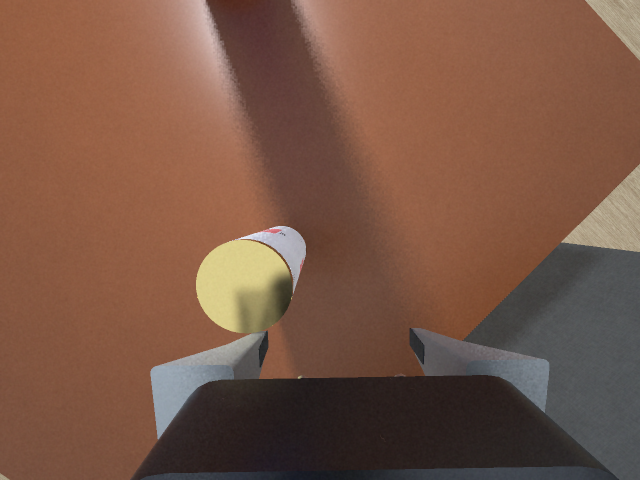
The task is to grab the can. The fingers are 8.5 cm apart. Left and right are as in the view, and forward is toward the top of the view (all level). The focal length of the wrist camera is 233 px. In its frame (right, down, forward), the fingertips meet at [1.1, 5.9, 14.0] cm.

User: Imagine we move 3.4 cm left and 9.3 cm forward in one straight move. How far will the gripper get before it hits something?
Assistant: About 0.1 cm

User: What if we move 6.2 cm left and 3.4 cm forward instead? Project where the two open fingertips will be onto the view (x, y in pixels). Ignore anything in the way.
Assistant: [161, 283] and [306, 280]

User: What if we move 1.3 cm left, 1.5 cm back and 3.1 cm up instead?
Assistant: [227, 402] and [404, 399]

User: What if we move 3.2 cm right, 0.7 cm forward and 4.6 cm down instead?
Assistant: [320, 299] and [427, 297]
